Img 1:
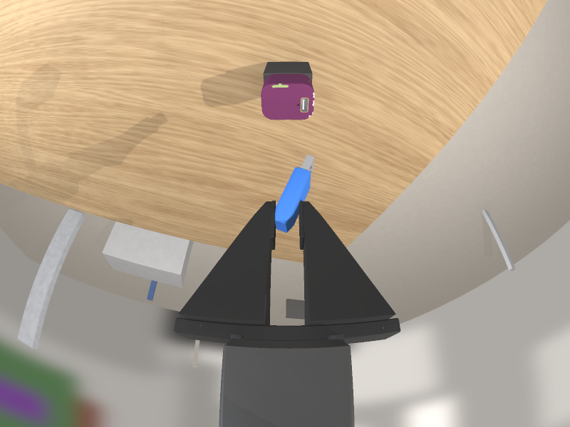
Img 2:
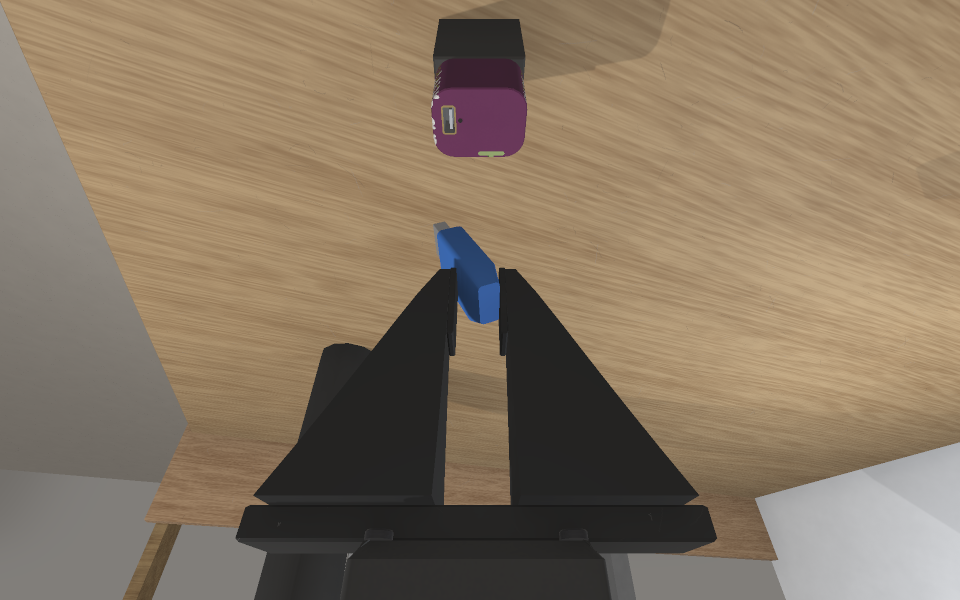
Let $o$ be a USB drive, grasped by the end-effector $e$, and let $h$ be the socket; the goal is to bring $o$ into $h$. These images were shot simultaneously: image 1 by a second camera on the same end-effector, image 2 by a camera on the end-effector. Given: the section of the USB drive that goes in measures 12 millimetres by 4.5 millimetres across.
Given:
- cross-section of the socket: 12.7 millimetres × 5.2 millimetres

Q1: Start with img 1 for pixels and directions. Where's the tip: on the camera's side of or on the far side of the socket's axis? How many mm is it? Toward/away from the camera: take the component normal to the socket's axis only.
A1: far side, 0.2 mm
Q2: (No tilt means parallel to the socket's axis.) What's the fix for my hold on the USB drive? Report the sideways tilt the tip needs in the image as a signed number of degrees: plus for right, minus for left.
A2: -24.7°
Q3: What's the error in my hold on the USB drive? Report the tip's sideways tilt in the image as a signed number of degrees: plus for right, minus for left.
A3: 24.7°
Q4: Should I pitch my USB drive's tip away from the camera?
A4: Yes.
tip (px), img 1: (310,161)
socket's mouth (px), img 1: (304,105)
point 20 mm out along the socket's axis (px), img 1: (305,114)
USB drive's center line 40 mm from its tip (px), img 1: (283,221)
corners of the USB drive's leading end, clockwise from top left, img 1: (306,154), (314,156), (313,168), (306,166)
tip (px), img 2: (440,238)
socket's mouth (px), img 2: (448,120)
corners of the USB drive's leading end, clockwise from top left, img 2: (432,223), (445,221), (448,251), (436,254)
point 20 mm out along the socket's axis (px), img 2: (446,143)
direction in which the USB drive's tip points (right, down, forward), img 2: [-0.38, -0.53, 0.76]
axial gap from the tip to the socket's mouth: 81.7 mm
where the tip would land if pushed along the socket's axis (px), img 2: (450,119)
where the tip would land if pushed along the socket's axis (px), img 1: (303,105)
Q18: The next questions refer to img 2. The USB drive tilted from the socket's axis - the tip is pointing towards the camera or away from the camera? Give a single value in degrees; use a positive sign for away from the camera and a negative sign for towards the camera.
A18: 19.6
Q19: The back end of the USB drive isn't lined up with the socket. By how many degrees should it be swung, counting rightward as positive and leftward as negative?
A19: -19.8°
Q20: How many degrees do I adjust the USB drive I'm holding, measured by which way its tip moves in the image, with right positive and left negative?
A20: 19.8°
